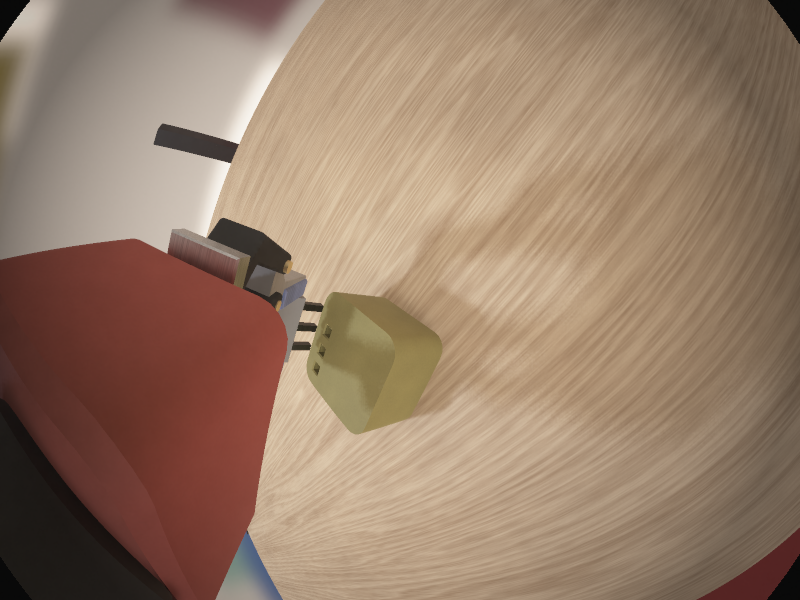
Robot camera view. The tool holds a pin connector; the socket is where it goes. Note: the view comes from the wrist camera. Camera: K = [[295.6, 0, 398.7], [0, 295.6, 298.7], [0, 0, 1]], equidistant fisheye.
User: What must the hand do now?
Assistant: Move the pin connector 1.3 cm toward the bottom of the picture. Then guide it straight in.

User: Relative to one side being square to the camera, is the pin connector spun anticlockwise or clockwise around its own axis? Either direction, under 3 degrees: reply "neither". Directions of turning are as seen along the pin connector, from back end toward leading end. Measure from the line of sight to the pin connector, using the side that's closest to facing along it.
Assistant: Clockwise

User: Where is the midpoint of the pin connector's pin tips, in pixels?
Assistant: x=314, y=327

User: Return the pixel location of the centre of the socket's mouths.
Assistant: x=321, y=350

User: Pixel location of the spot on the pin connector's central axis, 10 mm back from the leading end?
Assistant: x=298, y=326

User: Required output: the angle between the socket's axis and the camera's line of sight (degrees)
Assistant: 57.5 degrees

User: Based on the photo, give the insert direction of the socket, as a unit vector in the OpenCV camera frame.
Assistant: [0.67, 0.07, 0.74]

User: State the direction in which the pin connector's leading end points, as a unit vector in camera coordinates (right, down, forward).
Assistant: [0.68, 0.10, 0.73]

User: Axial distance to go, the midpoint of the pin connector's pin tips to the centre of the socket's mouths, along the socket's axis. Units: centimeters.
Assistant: 0.4 cm

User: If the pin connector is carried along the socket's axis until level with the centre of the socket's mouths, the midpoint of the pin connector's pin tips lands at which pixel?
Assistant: x=320, y=327

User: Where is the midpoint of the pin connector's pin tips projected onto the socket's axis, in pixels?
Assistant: x=315, y=350

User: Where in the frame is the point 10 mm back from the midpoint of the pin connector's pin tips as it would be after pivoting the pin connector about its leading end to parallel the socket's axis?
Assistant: x=299, y=327
